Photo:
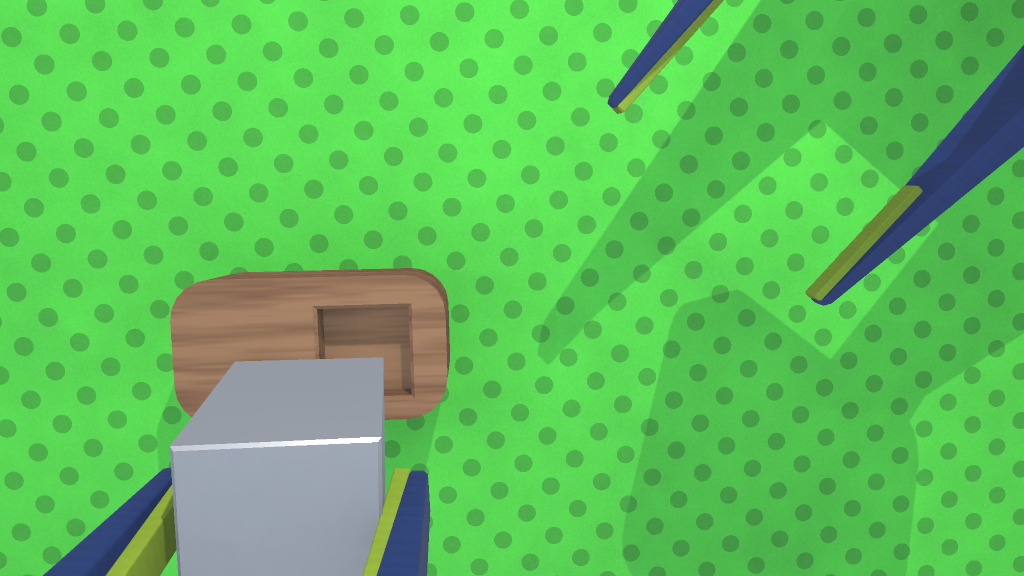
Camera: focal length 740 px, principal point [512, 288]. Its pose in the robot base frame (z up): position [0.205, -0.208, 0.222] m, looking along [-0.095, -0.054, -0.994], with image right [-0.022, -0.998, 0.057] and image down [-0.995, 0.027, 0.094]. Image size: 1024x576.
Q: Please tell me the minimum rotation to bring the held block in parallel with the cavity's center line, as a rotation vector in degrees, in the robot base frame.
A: [-6, 4, 0]

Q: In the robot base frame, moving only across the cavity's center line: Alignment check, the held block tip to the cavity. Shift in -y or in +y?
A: +y

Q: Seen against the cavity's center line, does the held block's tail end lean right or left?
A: Right

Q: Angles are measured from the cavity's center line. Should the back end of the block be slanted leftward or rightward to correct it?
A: It should be slanted leftward.

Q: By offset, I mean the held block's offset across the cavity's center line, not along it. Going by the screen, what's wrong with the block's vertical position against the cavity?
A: It's high

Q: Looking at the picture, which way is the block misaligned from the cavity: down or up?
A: Up

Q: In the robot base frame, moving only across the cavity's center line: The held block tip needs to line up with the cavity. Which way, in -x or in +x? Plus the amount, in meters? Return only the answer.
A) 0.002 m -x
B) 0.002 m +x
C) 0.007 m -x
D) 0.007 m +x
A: A

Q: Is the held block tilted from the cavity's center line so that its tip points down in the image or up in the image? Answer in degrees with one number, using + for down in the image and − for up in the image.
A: -4

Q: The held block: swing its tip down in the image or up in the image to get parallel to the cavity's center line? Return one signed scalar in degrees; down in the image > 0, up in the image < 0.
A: 4

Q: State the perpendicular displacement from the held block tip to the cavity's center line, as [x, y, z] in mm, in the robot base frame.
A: [-2.1, 2.9, 0.0]

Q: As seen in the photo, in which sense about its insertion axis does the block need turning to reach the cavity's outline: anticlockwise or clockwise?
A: anticlockwise
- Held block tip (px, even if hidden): [312, 427]
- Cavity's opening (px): [364, 353]
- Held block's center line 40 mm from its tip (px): [283, 531]
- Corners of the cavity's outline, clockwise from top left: [316, 309], [408, 306], [411, 396], [320, 399]
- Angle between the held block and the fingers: 17°
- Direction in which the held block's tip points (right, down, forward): [-0.16, -0.17, 0.97]
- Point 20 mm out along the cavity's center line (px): [354, 366]

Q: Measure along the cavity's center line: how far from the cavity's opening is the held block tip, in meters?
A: Can't tell exactly from nearly end-on: about 0.083 to 0.107 m. A look from the side would settle it.
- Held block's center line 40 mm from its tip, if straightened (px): [249, 511]
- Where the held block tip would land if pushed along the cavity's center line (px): [373, 346]
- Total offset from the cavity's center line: 0.004 m
